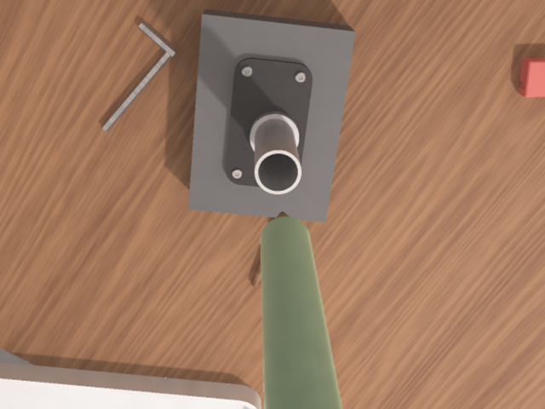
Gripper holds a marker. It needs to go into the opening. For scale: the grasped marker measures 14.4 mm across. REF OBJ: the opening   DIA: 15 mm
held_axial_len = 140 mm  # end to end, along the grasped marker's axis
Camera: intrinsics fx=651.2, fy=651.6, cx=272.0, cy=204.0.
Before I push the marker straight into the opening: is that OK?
Yes. It's lined up and straight, so guide it straight in.
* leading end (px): (282, 213)
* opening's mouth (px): (278, 172)
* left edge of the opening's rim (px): (258, 174)
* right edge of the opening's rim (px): (298, 170)
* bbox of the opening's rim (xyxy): [257, 153, 298, 191]
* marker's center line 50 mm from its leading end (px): (290, 293)
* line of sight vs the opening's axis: 20°
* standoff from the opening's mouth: 39.1 mm
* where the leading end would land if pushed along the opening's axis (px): (278, 172)
